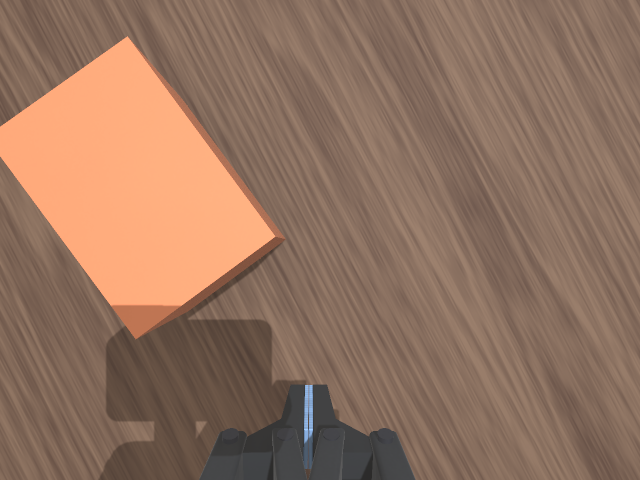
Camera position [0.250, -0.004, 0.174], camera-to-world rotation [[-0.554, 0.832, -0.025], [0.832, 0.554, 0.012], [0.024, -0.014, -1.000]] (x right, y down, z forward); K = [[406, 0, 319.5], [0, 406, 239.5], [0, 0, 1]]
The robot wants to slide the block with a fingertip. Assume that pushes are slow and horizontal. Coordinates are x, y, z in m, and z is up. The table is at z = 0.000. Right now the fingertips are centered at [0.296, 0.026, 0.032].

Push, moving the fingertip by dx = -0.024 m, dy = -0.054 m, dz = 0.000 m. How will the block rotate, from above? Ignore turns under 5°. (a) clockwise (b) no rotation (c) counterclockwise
b

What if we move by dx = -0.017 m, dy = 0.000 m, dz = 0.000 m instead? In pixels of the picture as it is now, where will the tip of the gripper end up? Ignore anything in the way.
[336, 360]

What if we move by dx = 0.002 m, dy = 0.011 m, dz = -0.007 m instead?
[328, 416]
